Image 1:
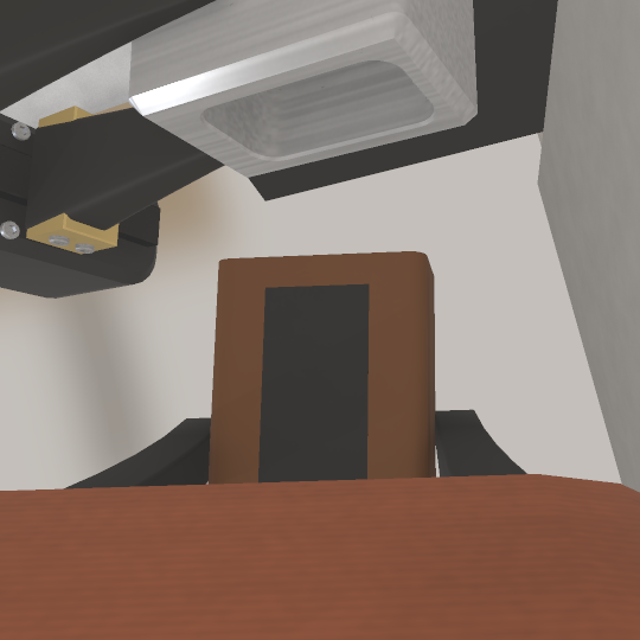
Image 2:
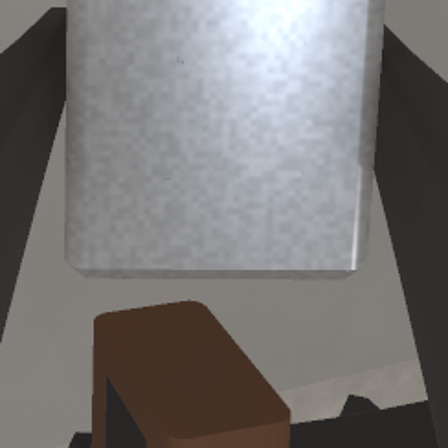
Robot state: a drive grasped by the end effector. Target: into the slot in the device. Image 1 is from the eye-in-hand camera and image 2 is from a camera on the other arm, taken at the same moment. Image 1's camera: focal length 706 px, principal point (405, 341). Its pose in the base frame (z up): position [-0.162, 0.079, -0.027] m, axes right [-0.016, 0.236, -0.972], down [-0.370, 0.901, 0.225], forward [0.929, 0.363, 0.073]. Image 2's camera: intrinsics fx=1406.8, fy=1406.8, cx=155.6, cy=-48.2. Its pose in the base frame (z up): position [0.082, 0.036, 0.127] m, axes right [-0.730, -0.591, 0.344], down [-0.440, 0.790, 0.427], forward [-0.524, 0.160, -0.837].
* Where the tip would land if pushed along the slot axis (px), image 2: (193, 173)
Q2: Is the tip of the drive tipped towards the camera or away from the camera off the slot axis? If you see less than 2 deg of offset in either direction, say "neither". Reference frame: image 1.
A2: neither
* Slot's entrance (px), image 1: (318, 117)
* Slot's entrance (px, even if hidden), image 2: (199, 180)
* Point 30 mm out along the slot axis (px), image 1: (317, 281)
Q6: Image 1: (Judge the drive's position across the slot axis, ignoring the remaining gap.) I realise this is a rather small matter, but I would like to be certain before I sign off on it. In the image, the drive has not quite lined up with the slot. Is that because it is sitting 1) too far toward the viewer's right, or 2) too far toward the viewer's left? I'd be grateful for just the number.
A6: 1
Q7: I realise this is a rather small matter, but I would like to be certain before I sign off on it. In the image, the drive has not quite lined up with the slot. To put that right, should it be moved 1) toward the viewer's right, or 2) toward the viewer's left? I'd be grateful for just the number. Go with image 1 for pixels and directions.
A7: 2
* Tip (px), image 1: (330, 270)
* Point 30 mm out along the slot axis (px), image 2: (192, 383)
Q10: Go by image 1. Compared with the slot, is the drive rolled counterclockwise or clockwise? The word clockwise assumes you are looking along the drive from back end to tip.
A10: Clockwise
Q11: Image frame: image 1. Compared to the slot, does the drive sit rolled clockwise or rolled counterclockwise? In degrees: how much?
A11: 18 deg clockwise
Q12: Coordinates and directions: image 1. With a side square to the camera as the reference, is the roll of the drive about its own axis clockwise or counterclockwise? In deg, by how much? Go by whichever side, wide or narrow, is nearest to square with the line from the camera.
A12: 14 deg counterclockwise
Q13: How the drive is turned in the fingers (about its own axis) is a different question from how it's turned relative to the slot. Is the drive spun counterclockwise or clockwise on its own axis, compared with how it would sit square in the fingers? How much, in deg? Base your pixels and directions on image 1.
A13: 8 deg counterclockwise
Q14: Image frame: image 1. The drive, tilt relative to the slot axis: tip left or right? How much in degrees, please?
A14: 1 deg right
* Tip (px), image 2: (186, 363)
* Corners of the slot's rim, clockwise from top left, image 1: (191, 115), (387, 56), (442, 119), (266, 163)
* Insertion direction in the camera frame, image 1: [-0.02, -0.98, 0.19]
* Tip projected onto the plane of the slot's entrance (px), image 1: (330, 116)
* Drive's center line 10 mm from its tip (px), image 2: (184, 428)
